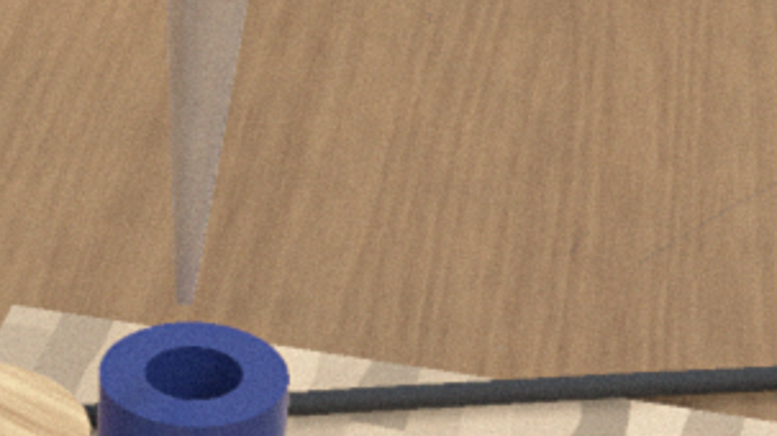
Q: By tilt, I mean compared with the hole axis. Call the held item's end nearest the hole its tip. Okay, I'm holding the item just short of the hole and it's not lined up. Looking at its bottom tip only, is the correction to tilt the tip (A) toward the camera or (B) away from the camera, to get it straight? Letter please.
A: A
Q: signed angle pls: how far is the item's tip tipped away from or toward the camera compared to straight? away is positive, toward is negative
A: +7.3°
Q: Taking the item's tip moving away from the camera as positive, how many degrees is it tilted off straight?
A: 7.3°
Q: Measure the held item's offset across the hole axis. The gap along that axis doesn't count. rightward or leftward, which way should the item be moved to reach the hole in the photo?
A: rightward
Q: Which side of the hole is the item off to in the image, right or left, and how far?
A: Left, 1.4 mm
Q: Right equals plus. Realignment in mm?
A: 1.4 mm
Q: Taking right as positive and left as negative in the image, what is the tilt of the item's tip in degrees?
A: -1.7°
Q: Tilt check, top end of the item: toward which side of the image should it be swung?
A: Left
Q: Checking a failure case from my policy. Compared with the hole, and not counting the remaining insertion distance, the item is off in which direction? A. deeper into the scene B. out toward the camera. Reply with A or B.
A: A
